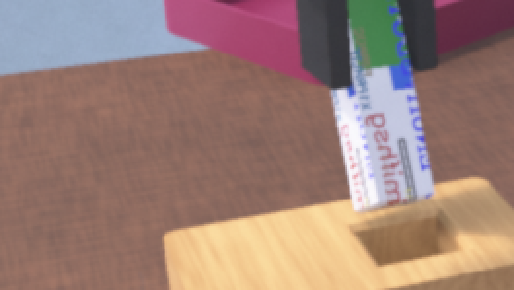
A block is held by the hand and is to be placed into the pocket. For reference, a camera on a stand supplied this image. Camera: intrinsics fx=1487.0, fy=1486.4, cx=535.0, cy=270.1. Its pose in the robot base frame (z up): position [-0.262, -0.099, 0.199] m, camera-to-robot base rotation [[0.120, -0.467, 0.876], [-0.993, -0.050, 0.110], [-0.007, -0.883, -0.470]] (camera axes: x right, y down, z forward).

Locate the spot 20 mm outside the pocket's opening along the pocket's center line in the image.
(405, 161)
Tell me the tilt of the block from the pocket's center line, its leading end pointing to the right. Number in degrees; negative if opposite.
8
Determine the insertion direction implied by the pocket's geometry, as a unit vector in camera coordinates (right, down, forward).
[0.01, 0.88, 0.47]
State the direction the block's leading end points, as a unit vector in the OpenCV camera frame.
[0.20, 0.98, 0.00]
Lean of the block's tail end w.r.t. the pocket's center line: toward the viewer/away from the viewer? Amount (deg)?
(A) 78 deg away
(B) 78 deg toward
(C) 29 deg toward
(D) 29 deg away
D
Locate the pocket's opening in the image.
(409, 236)
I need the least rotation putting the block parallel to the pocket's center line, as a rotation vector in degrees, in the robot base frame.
[15, -26, 0]
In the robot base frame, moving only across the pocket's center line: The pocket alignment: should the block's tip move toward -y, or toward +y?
-y
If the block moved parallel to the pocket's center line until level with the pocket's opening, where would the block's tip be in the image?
(396, 223)
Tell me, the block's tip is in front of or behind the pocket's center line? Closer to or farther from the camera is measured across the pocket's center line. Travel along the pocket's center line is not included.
behind
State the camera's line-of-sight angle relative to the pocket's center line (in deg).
63 deg
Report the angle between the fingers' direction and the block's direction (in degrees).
30 deg
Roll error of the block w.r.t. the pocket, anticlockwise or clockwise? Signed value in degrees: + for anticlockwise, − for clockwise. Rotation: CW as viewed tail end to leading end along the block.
9
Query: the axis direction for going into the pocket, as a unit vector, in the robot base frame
[0.00, 0.00, -1.00]
